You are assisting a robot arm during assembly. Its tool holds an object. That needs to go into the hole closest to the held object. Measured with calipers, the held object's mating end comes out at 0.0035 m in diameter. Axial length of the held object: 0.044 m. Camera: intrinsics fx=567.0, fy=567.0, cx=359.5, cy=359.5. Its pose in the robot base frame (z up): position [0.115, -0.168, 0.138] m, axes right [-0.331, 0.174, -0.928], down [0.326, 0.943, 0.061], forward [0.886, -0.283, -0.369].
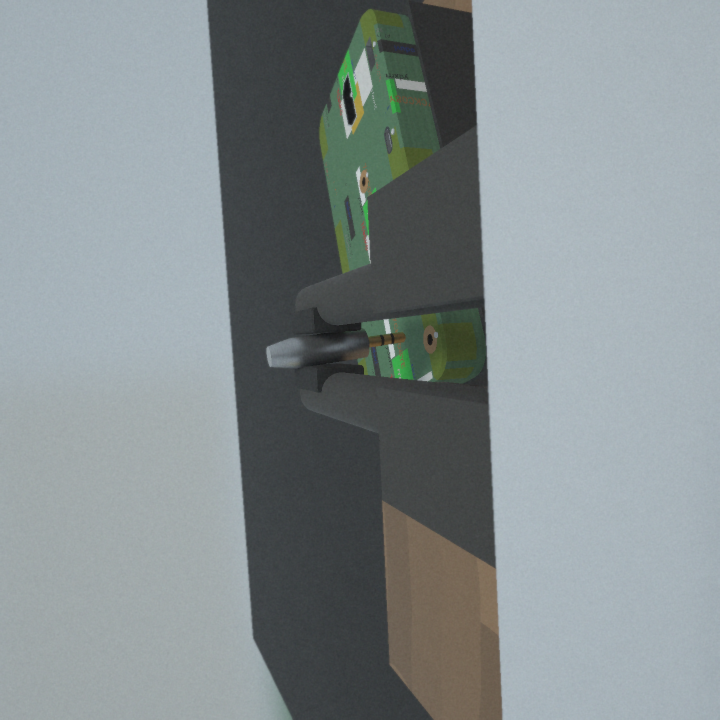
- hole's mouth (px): (430, 339)
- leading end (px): (404, 336)
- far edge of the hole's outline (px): (427, 339)
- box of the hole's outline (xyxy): [427, 333, 432, 345]
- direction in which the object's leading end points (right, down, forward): [0.93, -0.15, 0.34]
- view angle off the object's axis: 65°
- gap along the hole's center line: 10 mm
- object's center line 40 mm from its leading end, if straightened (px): (282, 343)
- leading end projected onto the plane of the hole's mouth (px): (432, 335)
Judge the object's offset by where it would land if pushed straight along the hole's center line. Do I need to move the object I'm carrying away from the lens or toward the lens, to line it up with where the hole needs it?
I need to move it away from the lens.
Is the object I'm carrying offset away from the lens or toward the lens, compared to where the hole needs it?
It's offset toward the lens.
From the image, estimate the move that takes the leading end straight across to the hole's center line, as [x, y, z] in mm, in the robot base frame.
[2.1, 0.7, 0.0]
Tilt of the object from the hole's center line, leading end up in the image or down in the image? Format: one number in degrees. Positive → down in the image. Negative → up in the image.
-5
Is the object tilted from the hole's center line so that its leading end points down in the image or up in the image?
up
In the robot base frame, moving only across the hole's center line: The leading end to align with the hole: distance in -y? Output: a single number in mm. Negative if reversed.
-1
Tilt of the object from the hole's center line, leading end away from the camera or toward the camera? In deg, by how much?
toward, 1°
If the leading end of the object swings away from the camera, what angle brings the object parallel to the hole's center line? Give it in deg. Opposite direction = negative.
1
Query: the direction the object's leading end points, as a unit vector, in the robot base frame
[-0.05, -0.07, -1.00]
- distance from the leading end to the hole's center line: 2 mm
